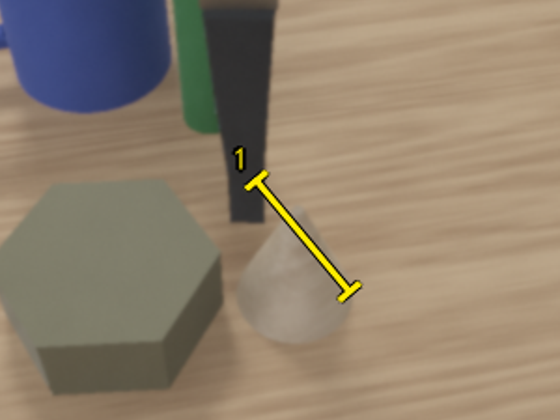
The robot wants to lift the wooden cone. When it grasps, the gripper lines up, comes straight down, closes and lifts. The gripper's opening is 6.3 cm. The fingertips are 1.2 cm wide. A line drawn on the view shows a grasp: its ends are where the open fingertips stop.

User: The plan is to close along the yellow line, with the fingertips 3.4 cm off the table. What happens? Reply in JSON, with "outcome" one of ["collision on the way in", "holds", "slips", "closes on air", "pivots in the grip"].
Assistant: {"outcome": "holds"}
